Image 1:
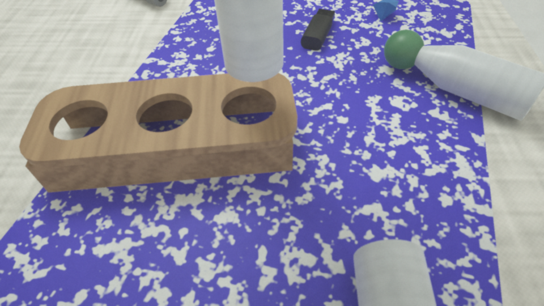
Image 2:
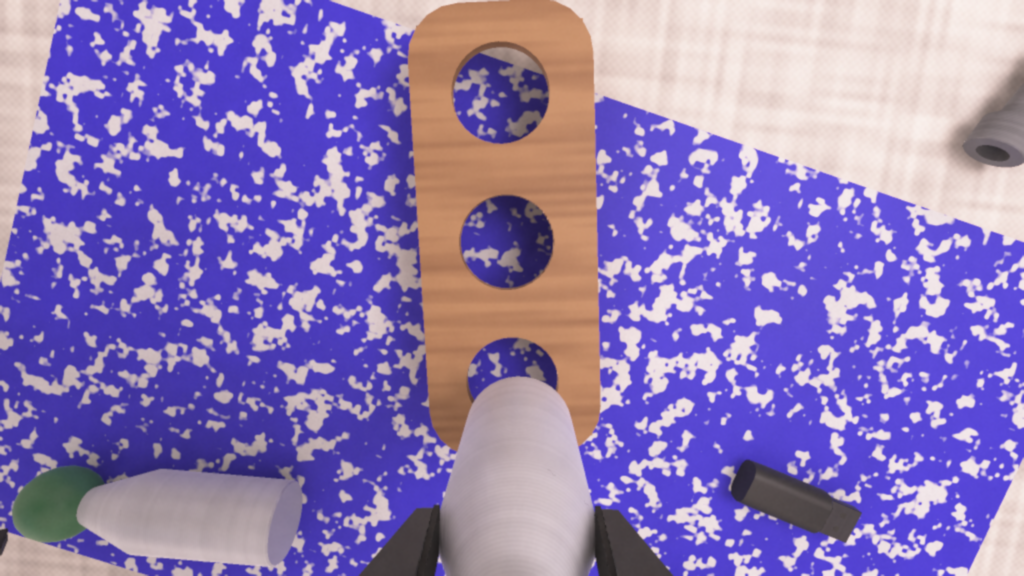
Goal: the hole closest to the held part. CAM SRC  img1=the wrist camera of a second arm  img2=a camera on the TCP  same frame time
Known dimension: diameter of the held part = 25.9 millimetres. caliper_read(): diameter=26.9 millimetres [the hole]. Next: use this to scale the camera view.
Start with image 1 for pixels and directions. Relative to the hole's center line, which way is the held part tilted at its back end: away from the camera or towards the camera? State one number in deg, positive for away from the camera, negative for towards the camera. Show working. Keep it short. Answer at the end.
Leading end at (254,63)
20 mm back along its center line: (250,22)
If it were straight, that would be at (250,22)
The difference has a component of 0.3 px towards the camera
At about 1.36 px/mm, that's 0.3 / 1.36 = 0.2 mm
Its back end leans asin(0.2 / 20) = 1° that way, so its leading end points away from the camera
=> -1
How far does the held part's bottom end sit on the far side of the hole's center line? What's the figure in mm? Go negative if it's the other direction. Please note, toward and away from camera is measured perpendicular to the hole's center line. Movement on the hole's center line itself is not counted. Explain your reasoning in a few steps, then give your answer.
Image 1: leading end at (254,63), hole at (248,104)
Image 2: leading end at (519,426), hole at (512,382)
Let g be the gap along the axis, d the offset away from image 1's camera, and s the offset to the right in image 1
s ≈ 4.3 mm
In image 1 it looks 17.6 mm out along the axis: 0.74 g + 0.68 d - 0.01 s = 17.6
In image 2 it looks 2.1 mm across the axis (right is positive): 1.0 d + 0.08 s = 2.1
Solving: g = 22.2 mm, d = 1.8 mm
=> 1.8
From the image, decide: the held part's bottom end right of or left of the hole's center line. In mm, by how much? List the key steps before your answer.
Leading end at (254,63), hole at (248,104)
Gap along the axis ≈ 22.4 mm
Pushed straight in, it lands at (257,101)
Its miss has a component of 8.8 px right
Scale that way ≈ 2.06 px/mm
Offset = 8.8 / 2.06 = 4.3 mm
=> Right, 4.3 mm
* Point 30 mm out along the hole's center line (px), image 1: (243,52)
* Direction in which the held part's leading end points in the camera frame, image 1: [0.03, 0.63, 0.77]
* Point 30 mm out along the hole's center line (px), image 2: (510,422)
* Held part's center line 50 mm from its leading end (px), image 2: (516,558)
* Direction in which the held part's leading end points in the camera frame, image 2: [0.02, -0.12, 0.99]
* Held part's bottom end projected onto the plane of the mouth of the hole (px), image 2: (519,396)
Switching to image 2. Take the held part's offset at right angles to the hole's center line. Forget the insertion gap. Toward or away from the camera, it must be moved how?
Toward the camera
